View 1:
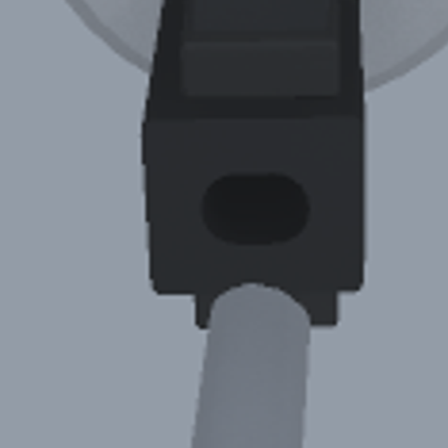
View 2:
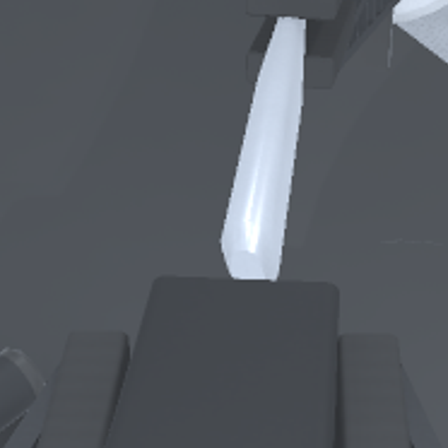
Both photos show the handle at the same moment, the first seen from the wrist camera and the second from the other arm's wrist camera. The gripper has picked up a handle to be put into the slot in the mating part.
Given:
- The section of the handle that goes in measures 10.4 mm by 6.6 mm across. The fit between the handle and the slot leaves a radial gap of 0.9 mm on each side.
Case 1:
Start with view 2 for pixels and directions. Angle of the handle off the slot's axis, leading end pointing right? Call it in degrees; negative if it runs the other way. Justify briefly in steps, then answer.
Leading end at (247, 271)
50 mm back along its center line: (275, 115)
If it were straight, that would be at (275, 106)
The difference has a component of 1.8 px right
At about 6.18 px/mm, that's 1.8 / 6.18 = 0.3 mm
Its rear end leans asin(0.3 / 50) = 0° that way
So: 0
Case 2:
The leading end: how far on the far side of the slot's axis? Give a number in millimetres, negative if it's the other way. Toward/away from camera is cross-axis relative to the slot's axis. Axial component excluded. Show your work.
View 2: leading end at (247, 271), slot at (246, 368)
View 1: leading end at (262, 303), slot at (255, 209)
Let g be the gap along the axis, d the offset away from view 2's camera, and s the offset to the right in view 2
s ≈ -1.8 mm
In view 2 it looks 12.2 mm out along the axis: 0.61 g - 0.8 d - 0.01 s = 12.2
In view 1 it looks 1.2 mm across the axis (right is positive): -0.98 d - 0.22 s = 1.2
Solving: g = 18.9 mm, d = -0.8 mm
So: -0.8
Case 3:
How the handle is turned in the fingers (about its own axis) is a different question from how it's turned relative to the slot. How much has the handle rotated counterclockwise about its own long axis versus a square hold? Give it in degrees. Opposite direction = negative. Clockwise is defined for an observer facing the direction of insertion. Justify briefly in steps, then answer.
Across its leading end, its midline runs from (232, 274) to (262, 268)
Square in the fingers, that would run from (231, 270) to (262, 272)
So it's rolled about 14° clockwise
So: -14
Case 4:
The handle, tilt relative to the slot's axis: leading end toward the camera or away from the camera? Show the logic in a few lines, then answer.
Leading end at (247, 271)
50 mm back along its center line: (275, 115)
If it were straight, that would be at (275, 106)
The difference has a component of 8.2 px away from the camera
At about 5.67 px/mm, that's 8.2 / 5.67 = 1.4 mm
Its rear end leans asin(1.4 / 50) = 2° that way, so its leading end points toward the camera
So: Toward
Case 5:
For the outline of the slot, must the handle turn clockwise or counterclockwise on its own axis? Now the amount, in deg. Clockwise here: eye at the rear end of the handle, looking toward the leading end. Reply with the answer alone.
Counterclockwise, 14 degrees
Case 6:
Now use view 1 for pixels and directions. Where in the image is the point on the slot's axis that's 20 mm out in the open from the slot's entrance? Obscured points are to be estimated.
(251, 293)
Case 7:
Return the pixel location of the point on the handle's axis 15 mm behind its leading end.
(254, 375)
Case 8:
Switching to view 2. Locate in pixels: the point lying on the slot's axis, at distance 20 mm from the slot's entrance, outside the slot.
(260, 275)
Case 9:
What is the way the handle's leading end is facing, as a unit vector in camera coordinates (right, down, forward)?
[-0.07, 0.53, -0.85]
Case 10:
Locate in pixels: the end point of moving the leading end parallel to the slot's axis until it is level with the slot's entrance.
(232, 360)
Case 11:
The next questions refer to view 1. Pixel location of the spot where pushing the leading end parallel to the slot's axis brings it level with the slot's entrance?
(265, 223)
